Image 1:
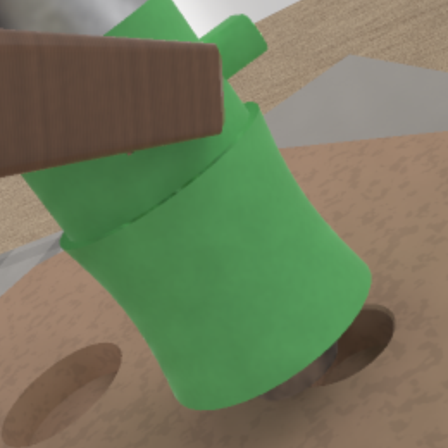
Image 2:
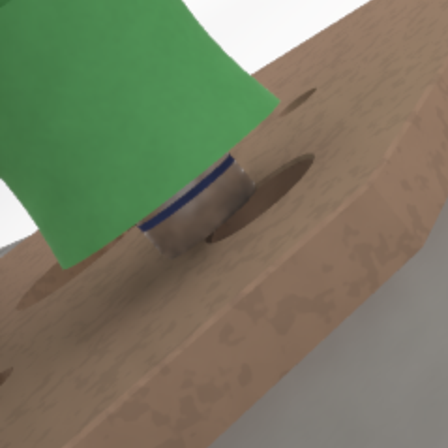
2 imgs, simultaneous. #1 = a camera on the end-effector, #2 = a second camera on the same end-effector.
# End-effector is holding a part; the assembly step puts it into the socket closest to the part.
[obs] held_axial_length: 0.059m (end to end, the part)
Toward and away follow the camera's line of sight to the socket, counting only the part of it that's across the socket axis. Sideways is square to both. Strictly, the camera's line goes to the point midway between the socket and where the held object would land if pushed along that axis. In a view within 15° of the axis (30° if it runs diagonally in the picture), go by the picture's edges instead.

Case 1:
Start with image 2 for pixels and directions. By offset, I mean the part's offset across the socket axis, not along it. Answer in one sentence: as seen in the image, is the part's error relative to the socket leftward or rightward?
Its error is leftward.
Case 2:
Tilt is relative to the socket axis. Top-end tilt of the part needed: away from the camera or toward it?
The top end needs tilting 4° toward the camera.
